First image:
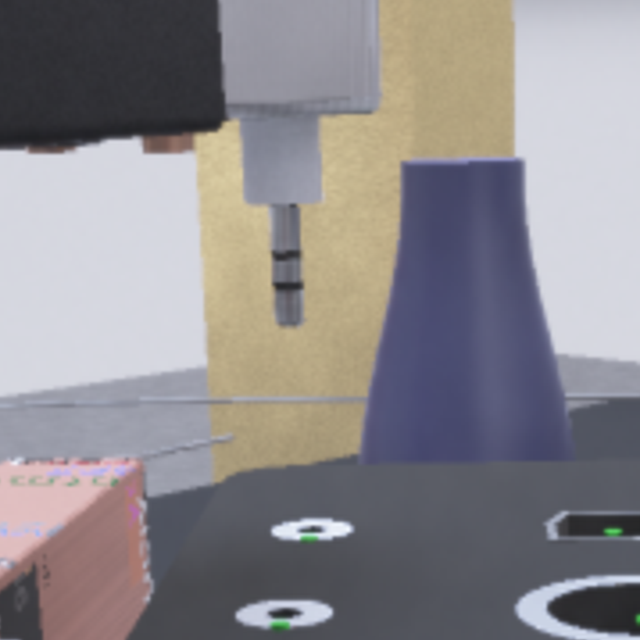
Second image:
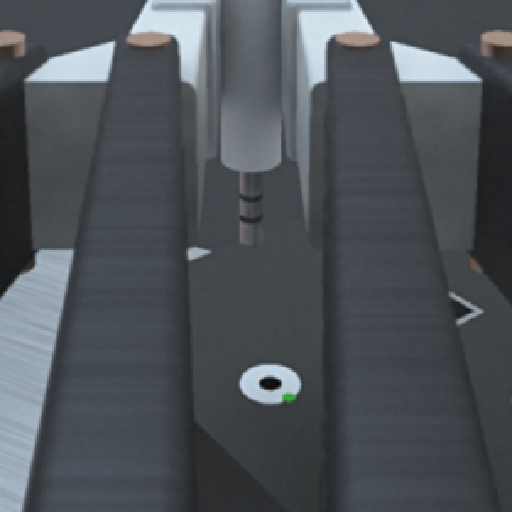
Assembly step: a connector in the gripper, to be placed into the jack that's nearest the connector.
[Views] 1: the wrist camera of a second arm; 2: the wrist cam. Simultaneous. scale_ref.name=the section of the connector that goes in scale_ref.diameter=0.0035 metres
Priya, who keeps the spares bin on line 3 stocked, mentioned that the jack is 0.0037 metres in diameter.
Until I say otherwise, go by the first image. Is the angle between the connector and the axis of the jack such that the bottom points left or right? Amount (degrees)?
1° right
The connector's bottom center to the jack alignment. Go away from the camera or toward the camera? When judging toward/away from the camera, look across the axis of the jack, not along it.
toward
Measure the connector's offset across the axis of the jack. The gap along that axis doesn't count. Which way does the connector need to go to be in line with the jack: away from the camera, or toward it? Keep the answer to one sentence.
It needs to go toward the camera.
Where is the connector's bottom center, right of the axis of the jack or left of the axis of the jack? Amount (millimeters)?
1.6 mm left
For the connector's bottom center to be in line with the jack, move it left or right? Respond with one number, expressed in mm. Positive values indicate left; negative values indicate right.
-1.6
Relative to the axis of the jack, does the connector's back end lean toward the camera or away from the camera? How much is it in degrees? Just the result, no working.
1° toward
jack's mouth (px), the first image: (312, 530)
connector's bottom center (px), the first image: (290, 326)
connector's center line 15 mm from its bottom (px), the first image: (283, 193)
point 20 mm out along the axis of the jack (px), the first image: (305, 360)
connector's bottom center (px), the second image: (250, 243)
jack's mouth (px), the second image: (270, 383)
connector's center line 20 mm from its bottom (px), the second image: (251, 121)
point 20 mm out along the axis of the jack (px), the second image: (270, 268)
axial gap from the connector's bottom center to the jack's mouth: 23.7 mm
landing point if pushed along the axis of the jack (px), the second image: (250, 379)
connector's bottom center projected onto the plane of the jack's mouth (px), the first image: (298, 525)
